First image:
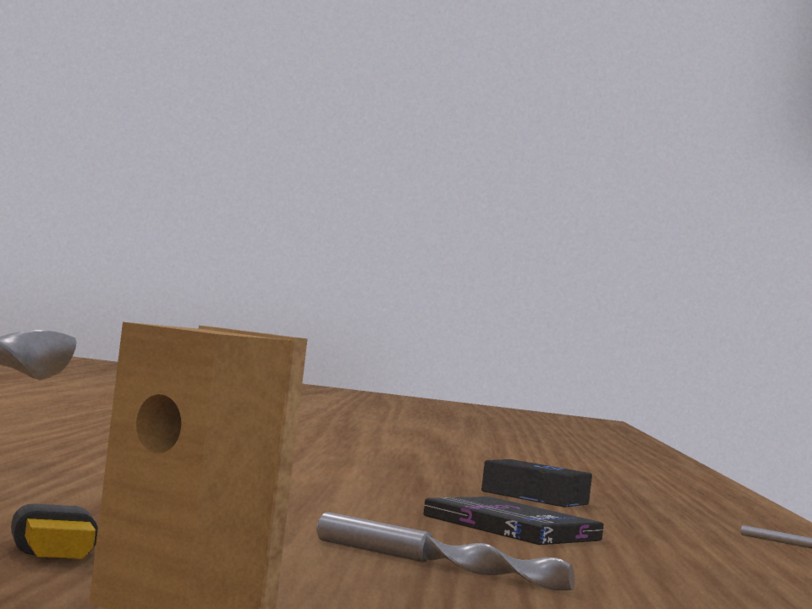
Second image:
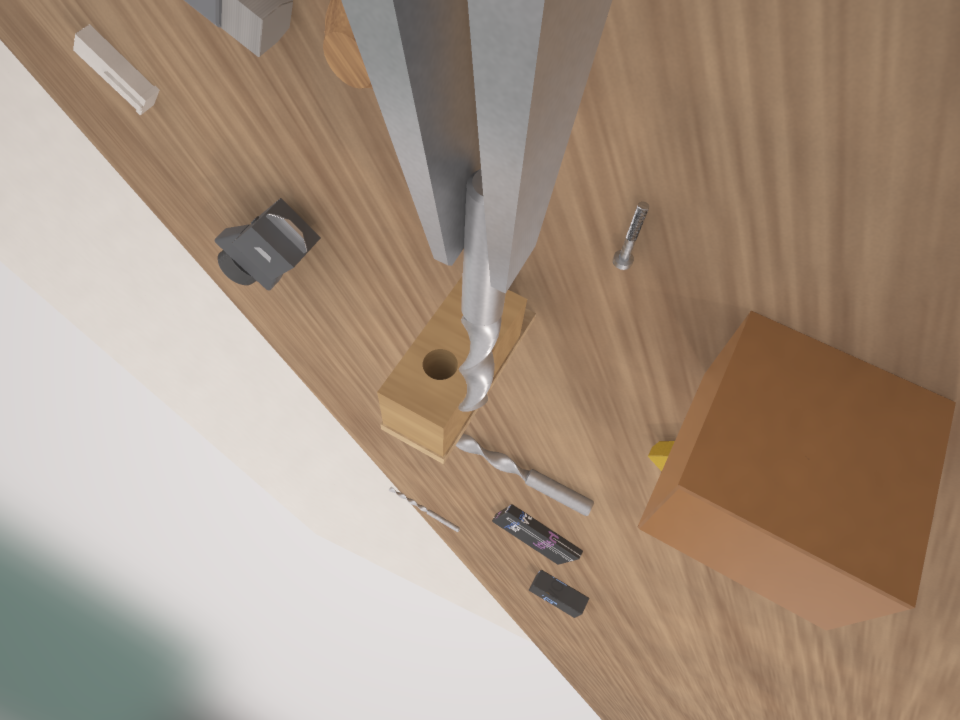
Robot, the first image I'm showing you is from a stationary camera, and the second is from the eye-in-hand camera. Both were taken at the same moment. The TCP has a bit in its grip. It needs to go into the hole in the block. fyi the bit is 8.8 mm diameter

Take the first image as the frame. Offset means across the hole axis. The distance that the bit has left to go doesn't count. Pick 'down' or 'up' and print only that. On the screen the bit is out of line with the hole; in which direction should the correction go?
down
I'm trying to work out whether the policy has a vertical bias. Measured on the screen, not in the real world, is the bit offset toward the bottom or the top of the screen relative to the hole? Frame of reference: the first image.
Top
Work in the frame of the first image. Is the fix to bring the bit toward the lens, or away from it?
Toward the lens, 15.3 mm.
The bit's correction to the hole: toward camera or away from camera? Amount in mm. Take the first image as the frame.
Toward camera, 15.3 mm.
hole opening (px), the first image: [158, 423]
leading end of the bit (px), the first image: [62, 356]
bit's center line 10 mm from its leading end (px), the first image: [20, 354]
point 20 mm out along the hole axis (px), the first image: [77, 424]
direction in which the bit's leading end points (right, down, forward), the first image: [0.50, 0.07, 0.86]
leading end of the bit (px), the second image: [473, 403]
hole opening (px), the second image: [440, 364]
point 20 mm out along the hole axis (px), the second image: [440, 328]
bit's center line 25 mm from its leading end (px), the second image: [477, 357]
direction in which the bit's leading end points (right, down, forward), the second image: [-0.05, 0.49, 0.87]
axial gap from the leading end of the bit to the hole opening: 8.8 mm
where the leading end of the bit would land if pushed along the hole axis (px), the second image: [472, 416]
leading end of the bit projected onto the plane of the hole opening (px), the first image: [97, 358]
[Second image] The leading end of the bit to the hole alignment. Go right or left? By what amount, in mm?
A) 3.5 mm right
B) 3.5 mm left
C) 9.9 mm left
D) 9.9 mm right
C
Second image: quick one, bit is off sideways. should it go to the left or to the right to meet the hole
to the left
